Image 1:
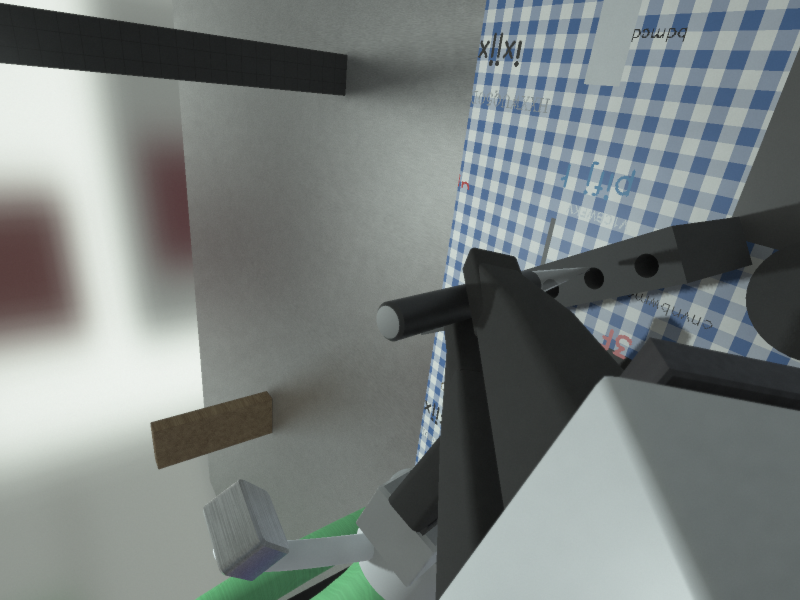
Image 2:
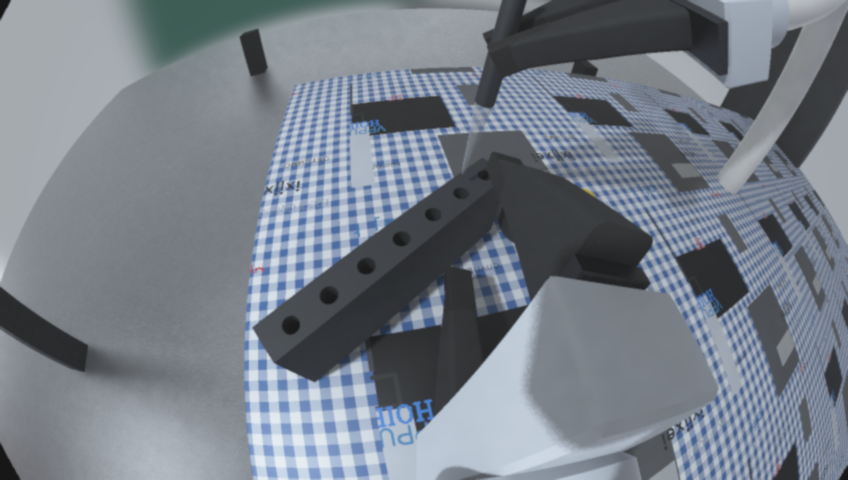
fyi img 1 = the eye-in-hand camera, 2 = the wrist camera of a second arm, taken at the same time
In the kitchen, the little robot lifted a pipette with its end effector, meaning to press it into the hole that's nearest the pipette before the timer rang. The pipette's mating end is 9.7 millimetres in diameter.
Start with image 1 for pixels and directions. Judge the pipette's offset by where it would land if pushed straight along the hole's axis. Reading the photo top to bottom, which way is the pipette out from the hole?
Toward the top

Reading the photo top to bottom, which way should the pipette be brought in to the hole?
Toward the bottom

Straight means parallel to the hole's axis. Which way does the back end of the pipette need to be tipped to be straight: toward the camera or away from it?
The back end needs to be tipped away from the camera.

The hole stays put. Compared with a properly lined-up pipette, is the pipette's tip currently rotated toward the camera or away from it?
The tip is rotated 9° away from the camera.

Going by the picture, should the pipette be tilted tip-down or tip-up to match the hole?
tip-down

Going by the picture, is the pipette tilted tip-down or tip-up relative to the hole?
tip-up

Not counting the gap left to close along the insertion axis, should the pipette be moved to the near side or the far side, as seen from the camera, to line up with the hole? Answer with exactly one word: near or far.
far
